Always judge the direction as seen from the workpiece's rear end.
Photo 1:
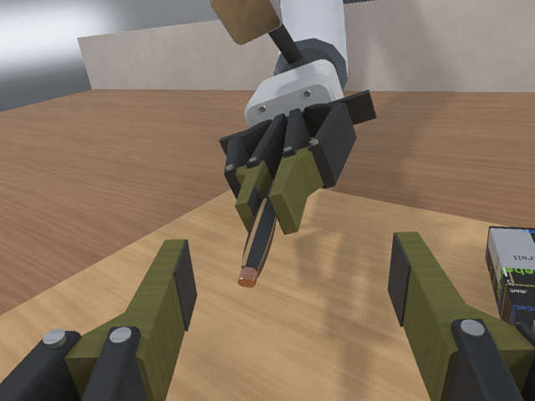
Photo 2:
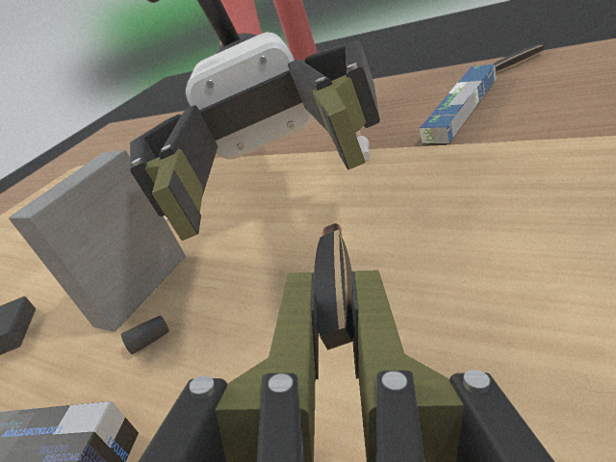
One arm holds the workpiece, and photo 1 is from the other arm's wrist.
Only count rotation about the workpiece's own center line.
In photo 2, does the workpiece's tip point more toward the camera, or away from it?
Away

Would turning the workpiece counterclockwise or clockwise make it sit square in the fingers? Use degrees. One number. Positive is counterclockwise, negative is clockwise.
-22.4

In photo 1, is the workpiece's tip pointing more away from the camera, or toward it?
Toward
